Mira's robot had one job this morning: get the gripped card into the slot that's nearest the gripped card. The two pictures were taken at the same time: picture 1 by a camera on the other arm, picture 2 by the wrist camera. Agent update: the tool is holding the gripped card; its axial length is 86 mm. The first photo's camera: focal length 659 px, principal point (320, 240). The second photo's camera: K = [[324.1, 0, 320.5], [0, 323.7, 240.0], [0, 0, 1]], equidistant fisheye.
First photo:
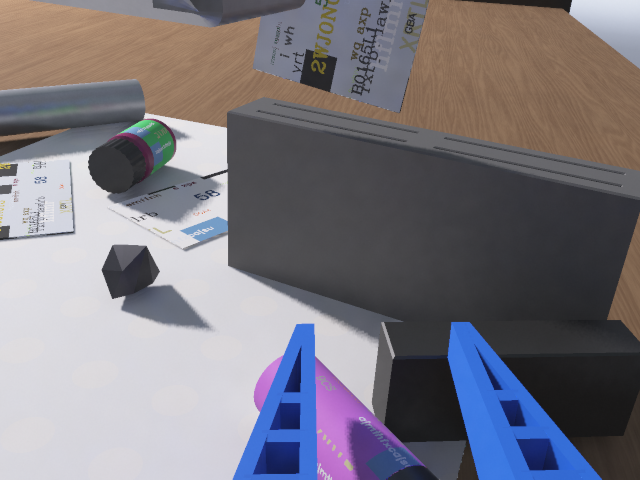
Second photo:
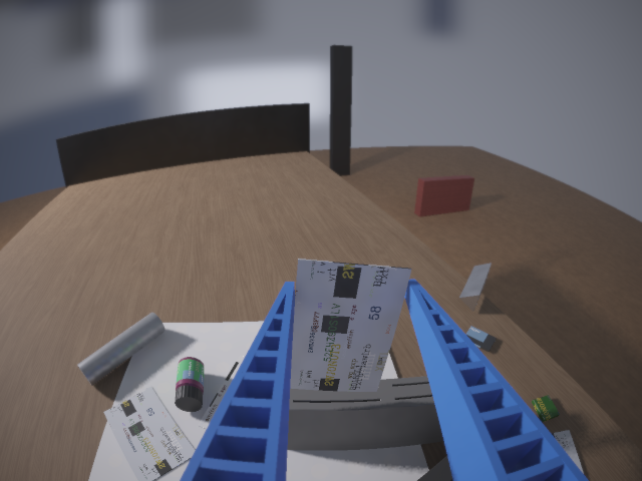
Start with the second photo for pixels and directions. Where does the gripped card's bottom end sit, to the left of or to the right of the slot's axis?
left

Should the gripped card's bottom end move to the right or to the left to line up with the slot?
right

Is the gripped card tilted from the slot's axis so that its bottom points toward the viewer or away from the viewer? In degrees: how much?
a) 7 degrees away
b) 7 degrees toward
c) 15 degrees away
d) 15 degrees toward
b

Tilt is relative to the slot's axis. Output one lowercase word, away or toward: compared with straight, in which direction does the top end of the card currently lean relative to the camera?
away

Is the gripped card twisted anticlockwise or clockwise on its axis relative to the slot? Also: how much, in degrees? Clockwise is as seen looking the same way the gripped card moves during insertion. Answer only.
1 degree anticlockwise

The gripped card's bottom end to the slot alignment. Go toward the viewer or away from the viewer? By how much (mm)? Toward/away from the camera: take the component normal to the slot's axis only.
0 mm

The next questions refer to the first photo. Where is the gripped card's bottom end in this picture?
(323, 90)

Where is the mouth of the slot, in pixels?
(328, 125)

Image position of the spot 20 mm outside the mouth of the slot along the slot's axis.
(332, 64)

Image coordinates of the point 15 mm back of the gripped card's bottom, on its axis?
(333, 43)

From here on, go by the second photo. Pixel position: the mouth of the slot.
(337, 401)

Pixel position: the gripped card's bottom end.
(332, 390)

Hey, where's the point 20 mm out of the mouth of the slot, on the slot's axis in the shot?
(338, 382)

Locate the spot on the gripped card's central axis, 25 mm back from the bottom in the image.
(338, 361)

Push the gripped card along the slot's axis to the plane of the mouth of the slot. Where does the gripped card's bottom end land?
(332, 400)

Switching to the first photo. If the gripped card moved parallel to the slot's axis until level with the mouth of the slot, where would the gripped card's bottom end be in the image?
(321, 123)

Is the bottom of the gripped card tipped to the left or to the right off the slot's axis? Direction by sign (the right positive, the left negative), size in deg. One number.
-8

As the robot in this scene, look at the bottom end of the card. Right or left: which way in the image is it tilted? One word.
left
